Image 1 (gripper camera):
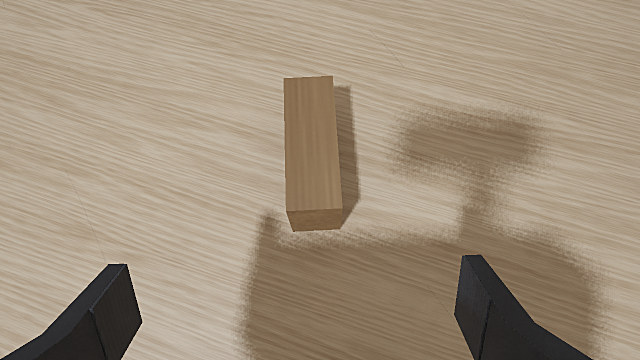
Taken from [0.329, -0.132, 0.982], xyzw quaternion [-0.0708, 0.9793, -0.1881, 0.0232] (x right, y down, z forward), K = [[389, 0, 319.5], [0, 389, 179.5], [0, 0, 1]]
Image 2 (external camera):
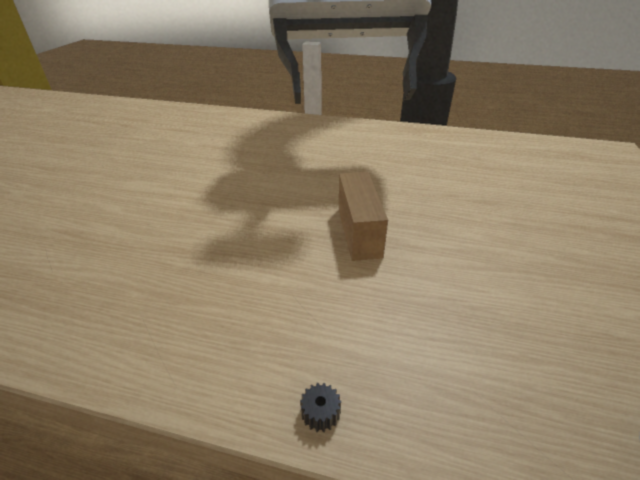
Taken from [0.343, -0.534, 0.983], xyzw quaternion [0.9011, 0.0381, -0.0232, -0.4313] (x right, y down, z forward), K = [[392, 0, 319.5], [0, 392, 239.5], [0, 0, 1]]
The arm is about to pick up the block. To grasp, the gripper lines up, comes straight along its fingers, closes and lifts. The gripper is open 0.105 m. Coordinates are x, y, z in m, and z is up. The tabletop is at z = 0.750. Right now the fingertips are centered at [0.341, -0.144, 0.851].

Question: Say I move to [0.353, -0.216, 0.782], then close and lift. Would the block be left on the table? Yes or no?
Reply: No

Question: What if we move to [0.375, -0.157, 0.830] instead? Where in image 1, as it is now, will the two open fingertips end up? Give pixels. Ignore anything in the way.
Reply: [88, 254] and [354, 247]

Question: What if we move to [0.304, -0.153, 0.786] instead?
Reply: [277, 301] and [495, 296]
